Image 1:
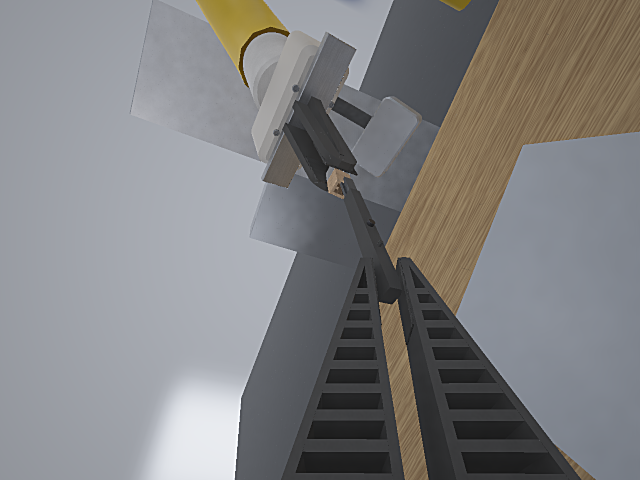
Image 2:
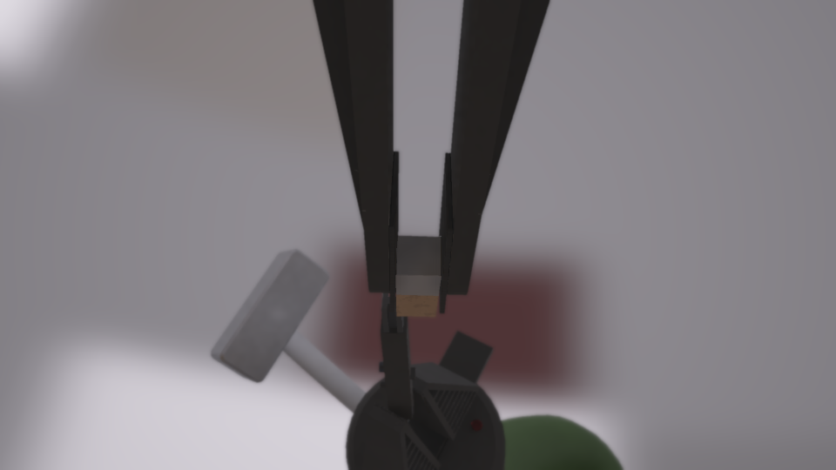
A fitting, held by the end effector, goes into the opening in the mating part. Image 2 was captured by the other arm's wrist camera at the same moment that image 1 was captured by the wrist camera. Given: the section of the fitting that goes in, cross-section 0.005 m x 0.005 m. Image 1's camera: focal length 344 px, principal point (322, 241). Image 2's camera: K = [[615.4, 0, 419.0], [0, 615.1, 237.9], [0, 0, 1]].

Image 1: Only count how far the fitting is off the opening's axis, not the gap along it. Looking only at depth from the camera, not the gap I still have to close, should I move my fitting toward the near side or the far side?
Toward the far side.
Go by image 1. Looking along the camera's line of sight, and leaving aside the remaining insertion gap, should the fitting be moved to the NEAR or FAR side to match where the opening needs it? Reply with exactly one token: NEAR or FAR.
FAR
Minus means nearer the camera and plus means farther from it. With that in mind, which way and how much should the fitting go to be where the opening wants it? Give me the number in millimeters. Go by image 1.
+5 mm
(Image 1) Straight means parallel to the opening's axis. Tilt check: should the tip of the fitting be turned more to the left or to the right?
right
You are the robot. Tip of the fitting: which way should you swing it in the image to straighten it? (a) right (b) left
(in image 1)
a
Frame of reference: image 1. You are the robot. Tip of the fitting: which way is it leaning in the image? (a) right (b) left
b
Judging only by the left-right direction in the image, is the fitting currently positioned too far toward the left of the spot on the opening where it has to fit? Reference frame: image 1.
No
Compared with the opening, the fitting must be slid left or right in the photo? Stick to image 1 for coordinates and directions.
Left
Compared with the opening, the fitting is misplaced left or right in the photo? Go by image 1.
Right
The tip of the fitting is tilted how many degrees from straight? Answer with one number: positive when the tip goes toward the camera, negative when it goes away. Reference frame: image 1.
+6°
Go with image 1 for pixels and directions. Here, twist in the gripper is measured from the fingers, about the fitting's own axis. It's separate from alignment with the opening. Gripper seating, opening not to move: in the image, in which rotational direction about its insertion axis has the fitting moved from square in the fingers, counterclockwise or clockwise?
Clockwise
